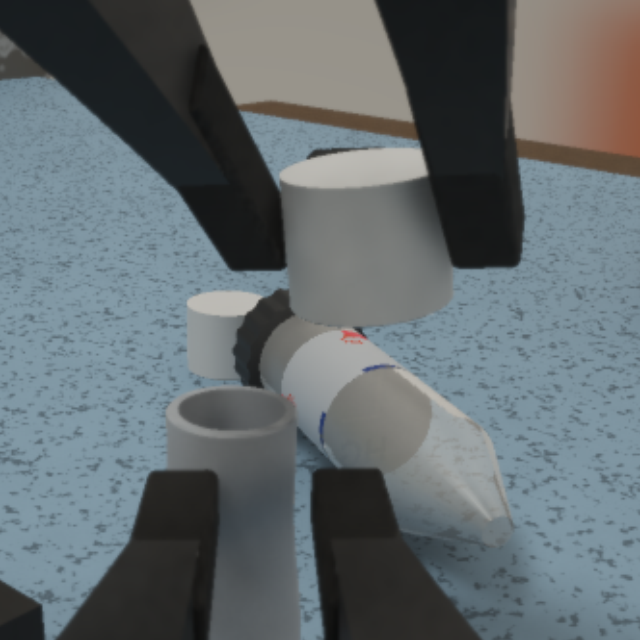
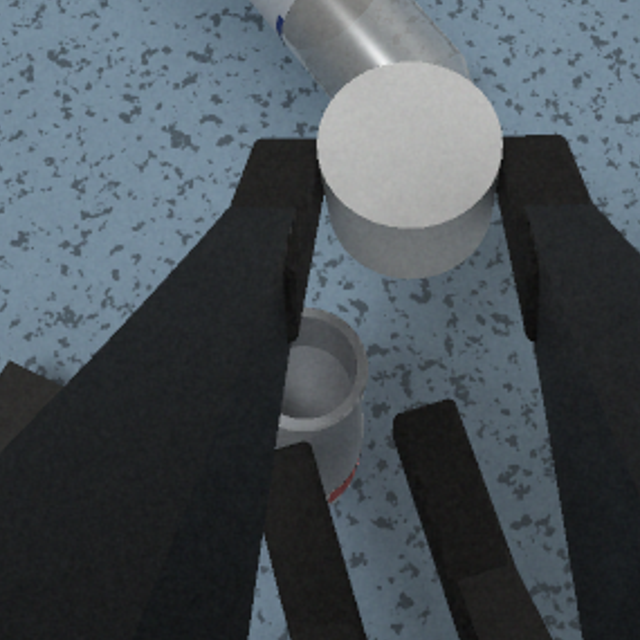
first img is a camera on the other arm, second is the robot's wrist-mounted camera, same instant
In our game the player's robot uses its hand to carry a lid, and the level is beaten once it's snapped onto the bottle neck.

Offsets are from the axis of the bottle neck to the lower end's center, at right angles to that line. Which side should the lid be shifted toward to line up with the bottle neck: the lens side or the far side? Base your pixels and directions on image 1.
the lens side
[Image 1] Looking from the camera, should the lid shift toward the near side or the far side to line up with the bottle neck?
Near side
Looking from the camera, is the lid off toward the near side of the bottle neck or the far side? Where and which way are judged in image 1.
Far side
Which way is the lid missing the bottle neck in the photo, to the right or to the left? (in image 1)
It's missing it to the right.
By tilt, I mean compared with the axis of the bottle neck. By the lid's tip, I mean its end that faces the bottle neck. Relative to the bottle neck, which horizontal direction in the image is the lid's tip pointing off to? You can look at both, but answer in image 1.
Right
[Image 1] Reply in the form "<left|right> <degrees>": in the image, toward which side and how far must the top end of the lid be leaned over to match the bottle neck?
right 7
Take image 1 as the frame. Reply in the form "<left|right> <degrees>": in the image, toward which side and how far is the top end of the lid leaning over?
left 7
